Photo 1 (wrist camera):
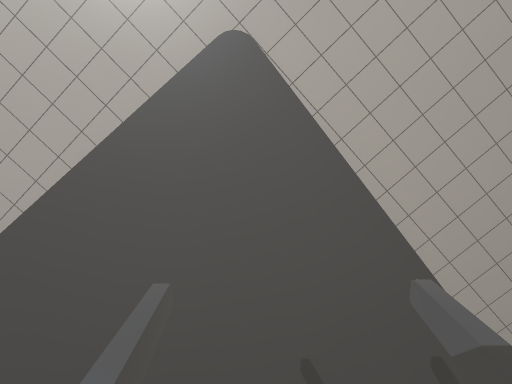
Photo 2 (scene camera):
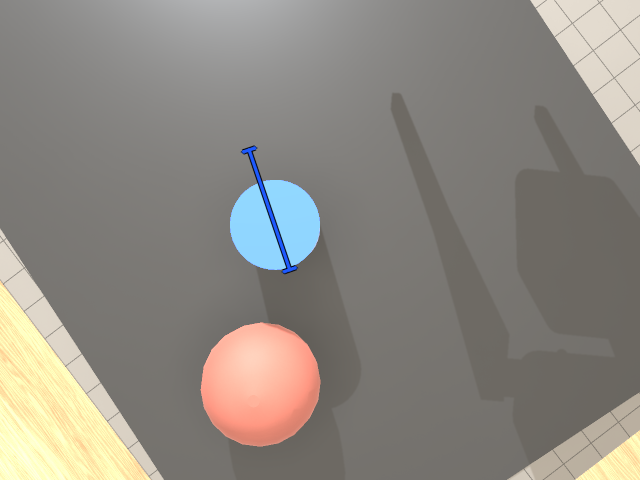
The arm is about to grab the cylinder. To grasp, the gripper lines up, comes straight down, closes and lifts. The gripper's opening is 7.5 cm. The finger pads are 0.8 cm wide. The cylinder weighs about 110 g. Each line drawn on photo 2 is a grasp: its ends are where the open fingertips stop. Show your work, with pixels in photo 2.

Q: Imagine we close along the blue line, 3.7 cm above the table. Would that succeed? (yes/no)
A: Open fingertips: [249, 149] and [289, 269]
Way in: clear.
The fingers overlap it by 3.0 cm from their tips.
Width at the pads: 4.7 cm
Once gripped, the pads press on it head-on.
Weight: about 110 g
Center of mass: [279, 226], 0.2 cm horizontally from the middle of where it's gripped
The pads can hold that.
Answer: yes
